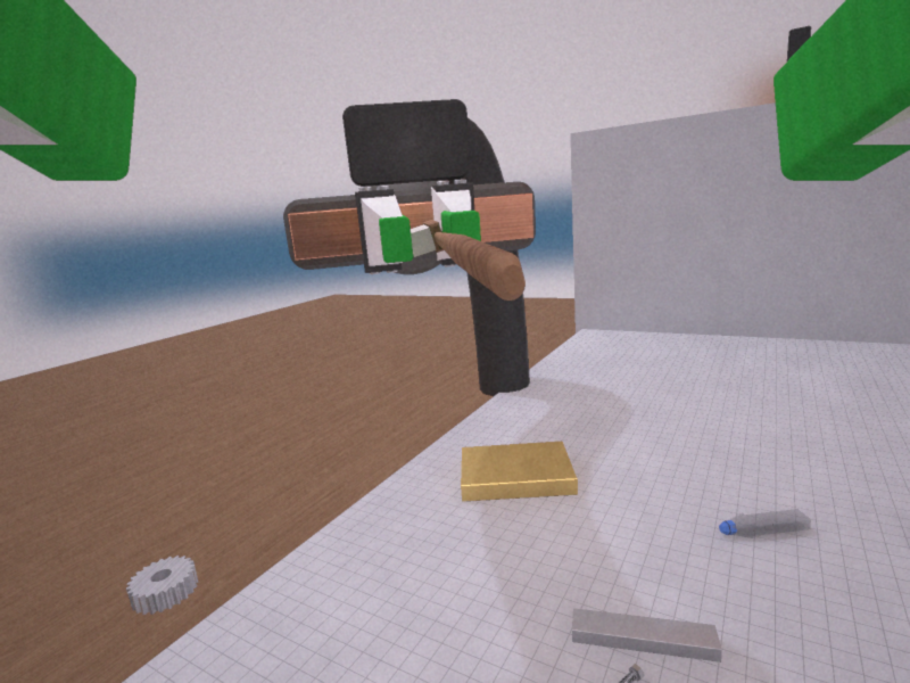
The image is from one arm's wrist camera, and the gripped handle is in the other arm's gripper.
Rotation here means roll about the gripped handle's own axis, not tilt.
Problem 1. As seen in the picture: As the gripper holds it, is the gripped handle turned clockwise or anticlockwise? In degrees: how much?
13° anticlockwise
